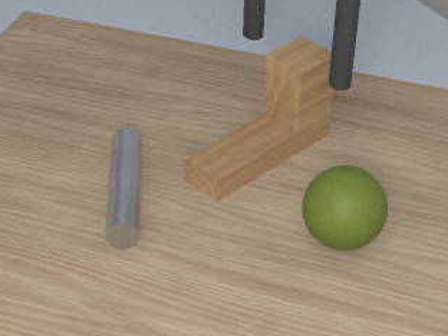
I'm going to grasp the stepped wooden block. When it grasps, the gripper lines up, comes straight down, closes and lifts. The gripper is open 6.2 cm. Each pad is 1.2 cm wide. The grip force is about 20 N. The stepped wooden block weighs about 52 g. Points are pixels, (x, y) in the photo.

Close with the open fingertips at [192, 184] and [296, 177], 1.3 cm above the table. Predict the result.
It slips out as the fingers close.
